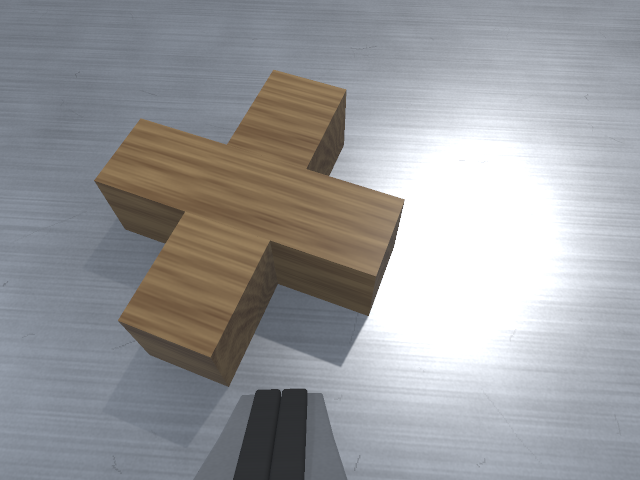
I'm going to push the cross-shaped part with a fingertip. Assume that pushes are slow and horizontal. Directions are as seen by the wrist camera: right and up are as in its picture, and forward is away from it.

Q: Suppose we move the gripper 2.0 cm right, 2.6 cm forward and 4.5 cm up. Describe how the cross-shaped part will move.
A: It slides, and turns counterclockwise by about 20° (seen from above).
